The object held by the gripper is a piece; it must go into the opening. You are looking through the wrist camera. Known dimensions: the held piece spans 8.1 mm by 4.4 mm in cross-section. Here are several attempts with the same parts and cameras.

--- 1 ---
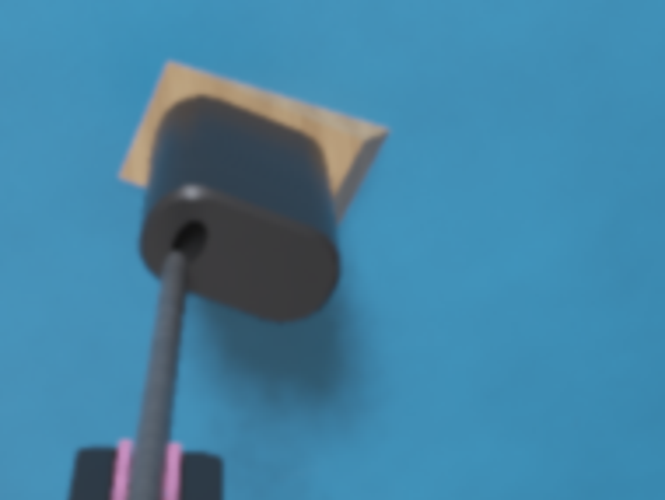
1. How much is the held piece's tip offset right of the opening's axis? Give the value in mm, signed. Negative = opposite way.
-1.8
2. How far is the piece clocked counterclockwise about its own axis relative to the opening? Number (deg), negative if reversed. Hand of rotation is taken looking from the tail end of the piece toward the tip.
20
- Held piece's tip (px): [175, 274]
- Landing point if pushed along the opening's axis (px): [175, 271]

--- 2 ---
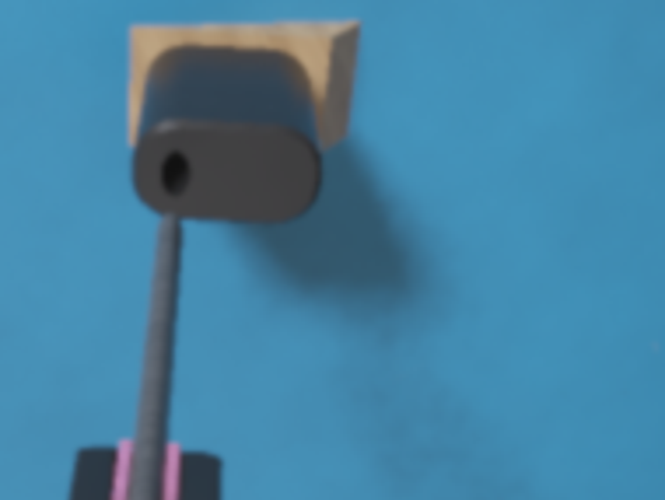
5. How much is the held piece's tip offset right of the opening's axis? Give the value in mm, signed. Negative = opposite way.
0.0
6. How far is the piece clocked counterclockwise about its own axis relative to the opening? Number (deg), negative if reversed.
0
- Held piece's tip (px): [169, 235]
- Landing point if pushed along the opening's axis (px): [175, 174]

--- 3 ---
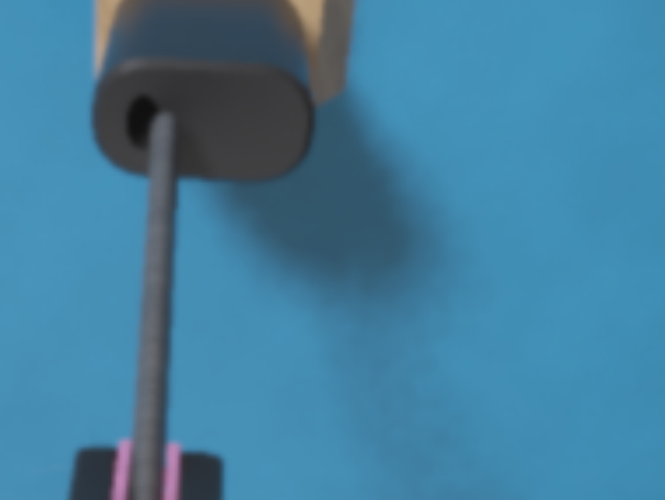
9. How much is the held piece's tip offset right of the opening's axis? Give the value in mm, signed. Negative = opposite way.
3.6
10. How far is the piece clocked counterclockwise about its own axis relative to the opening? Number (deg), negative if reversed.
0
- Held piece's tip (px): [166, 132]
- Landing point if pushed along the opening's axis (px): [166, 125]

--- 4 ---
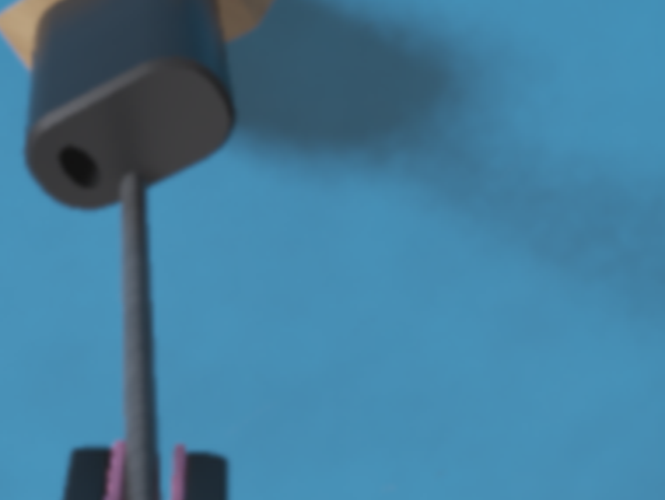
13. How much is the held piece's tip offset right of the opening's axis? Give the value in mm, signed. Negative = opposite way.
8.4
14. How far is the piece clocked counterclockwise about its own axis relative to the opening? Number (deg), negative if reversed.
-32
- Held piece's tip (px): [134, 193]
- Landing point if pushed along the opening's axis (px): [133, 187]

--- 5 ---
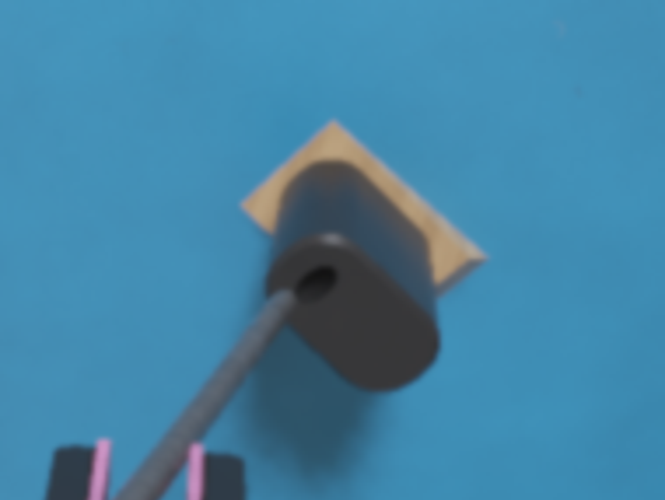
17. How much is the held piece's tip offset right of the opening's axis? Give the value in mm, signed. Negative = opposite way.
-5.6
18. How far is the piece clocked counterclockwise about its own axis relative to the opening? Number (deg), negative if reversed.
16
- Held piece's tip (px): [278, 310]
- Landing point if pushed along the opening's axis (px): [282, 282]

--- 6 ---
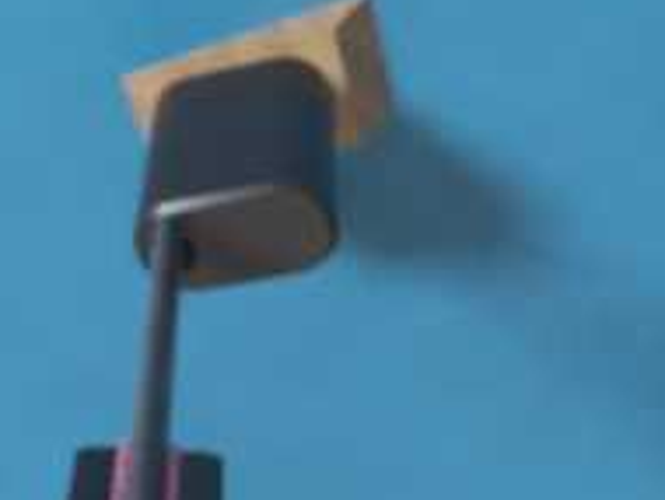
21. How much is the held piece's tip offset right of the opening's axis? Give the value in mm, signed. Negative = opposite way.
-2.3
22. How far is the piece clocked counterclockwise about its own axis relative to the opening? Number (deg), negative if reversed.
-6
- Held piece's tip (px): [169, 235]
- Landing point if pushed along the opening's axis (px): [171, 225]

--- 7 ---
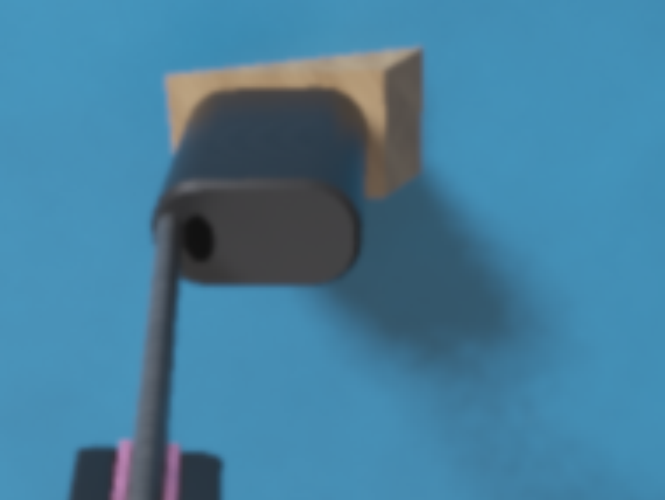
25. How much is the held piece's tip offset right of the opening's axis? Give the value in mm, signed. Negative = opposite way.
-4.6
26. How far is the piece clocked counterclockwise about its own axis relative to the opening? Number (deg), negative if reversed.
-4
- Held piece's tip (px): [169, 235]
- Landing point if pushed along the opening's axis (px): [170, 234]

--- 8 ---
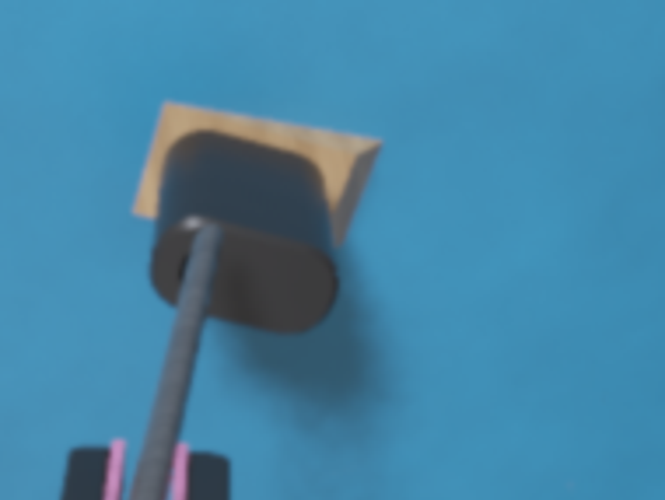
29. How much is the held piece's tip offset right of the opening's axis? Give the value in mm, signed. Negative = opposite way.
1.9
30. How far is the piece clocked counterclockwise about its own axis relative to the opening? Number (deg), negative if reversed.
-3
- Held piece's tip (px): [207, 244]
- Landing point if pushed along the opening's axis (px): [208, 207]
